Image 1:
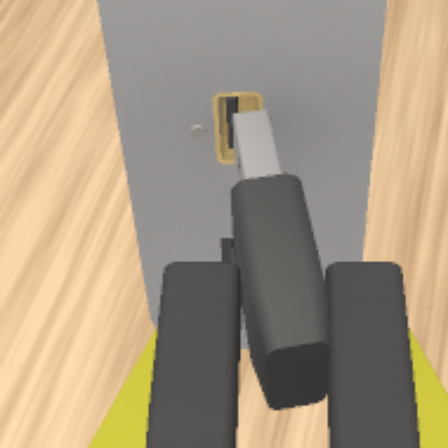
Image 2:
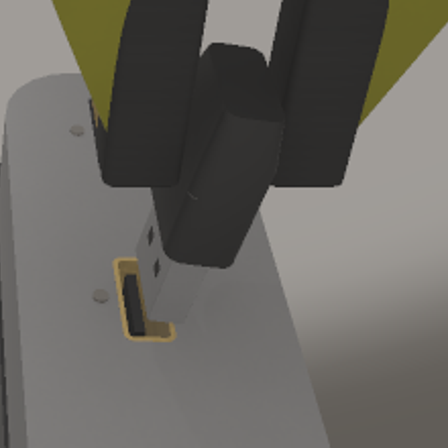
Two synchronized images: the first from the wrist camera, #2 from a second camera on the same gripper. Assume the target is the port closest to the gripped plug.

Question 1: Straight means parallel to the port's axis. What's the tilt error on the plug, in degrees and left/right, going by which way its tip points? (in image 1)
8° left
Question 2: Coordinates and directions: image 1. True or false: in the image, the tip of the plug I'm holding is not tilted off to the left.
False
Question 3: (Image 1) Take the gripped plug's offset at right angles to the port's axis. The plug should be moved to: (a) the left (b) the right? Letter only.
a
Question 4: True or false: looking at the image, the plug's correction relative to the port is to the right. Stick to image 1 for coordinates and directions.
False
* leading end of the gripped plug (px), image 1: [250, 141]
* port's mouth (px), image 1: [239, 129]
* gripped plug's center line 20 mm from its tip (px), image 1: [277, 274]
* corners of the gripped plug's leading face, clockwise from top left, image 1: [231, 112], [267, 107], [268, 168], [235, 173]
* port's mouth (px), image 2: [143, 298]
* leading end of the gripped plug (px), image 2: [158, 286]
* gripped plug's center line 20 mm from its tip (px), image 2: [209, 166]
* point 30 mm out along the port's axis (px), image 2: [183, 109]
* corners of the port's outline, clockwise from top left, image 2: [117, 260], [156, 262], [171, 338], [129, 336]
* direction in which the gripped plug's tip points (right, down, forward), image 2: [-0.18, 0.77, 0.62]
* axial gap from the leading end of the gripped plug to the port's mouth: 0.002 m
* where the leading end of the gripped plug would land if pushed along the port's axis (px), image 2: [155, 298]
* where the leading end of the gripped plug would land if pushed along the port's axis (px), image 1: [250, 128]
